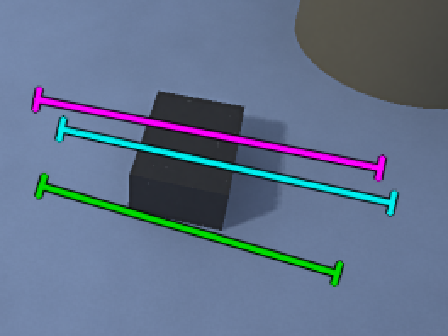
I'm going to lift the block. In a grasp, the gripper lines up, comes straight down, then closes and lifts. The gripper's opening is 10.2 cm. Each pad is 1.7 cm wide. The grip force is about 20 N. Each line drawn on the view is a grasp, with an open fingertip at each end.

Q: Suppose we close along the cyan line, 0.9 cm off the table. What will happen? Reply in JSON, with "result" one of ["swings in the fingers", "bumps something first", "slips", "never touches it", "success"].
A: {"result": "success"}
